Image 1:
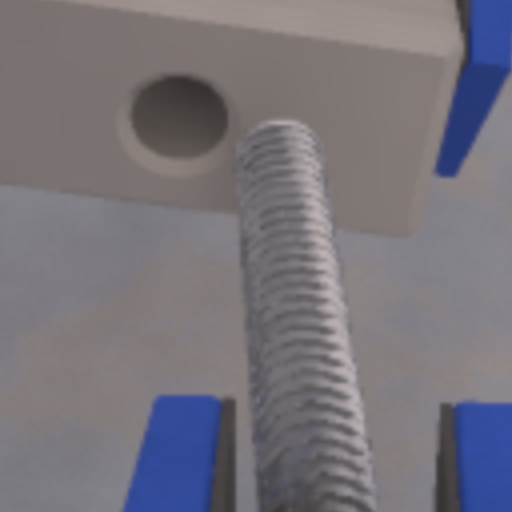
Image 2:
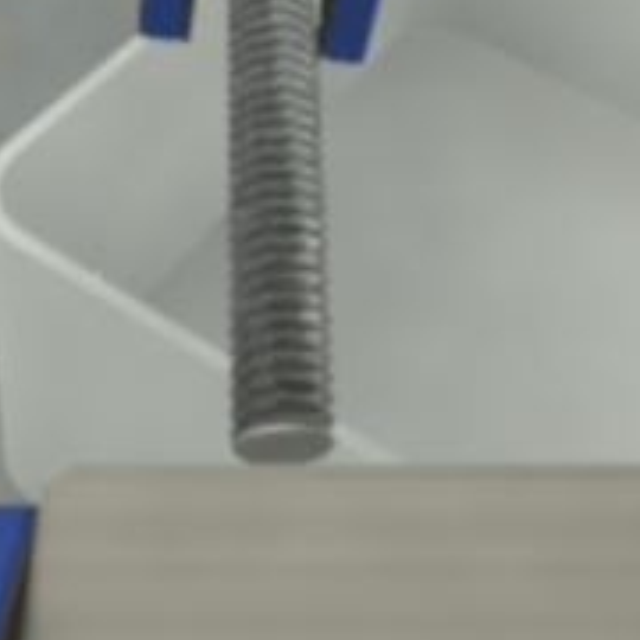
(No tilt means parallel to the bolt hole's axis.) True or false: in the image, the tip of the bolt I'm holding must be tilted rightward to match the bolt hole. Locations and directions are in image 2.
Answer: False

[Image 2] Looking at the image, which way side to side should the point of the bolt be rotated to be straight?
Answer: Left

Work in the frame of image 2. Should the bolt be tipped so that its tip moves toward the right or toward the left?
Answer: Its tip should move toward the left.

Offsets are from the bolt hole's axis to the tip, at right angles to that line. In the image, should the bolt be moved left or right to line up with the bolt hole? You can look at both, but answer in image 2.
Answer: Right

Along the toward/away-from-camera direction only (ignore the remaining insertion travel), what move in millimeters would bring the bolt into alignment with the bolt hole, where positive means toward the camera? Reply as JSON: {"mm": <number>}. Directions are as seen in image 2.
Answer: {"mm": -1.0}

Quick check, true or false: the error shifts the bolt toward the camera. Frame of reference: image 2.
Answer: True

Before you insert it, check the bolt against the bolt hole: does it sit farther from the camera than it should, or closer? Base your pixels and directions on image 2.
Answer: Closer
